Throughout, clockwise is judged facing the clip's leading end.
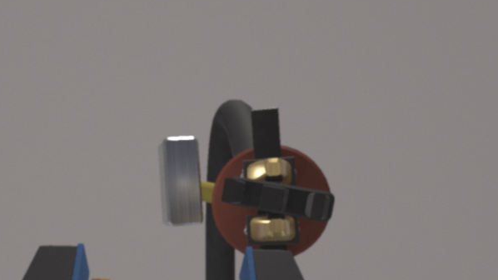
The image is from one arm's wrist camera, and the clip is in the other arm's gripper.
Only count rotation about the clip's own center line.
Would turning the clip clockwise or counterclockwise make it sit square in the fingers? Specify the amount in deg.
Counterclockwise, 14 degrees

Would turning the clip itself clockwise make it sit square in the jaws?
No
